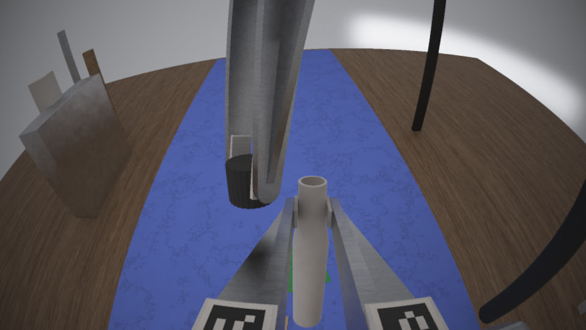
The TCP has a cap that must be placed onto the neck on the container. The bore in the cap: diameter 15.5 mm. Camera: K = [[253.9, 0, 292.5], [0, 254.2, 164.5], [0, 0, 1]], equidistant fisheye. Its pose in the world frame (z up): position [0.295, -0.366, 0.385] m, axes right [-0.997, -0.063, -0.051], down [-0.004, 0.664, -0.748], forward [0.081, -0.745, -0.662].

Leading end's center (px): (252, 197)
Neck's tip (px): (312, 180)
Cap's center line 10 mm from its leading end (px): (250, 176)
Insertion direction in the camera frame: [0.00, 0.95, 0.32]
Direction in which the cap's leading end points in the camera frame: [0.01, 0.93, 0.36]
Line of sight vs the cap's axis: 62 degrees

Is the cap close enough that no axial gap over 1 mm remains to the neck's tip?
Yes
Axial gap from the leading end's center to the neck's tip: 0.6 mm
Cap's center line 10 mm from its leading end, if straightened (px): (251, 175)
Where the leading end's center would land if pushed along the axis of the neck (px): (252, 198)

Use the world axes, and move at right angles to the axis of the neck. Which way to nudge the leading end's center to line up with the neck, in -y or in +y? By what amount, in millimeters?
20.4 mm -y

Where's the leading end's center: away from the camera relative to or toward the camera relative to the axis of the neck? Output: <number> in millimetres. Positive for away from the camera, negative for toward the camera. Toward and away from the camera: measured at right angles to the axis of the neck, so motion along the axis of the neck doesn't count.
-19.2

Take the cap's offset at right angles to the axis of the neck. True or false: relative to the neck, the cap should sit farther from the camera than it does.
True

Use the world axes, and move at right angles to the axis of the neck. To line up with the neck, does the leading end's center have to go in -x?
Yes

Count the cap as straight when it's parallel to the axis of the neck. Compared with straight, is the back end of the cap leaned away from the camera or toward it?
Toward the camera

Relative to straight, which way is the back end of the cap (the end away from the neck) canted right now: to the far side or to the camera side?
Camera side

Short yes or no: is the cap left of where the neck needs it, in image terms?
Yes

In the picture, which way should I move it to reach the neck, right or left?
right

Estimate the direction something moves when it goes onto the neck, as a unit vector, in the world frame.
[0.02, 0.39, -0.92]

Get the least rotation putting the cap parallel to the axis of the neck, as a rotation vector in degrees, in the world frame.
[3, 0, 0]
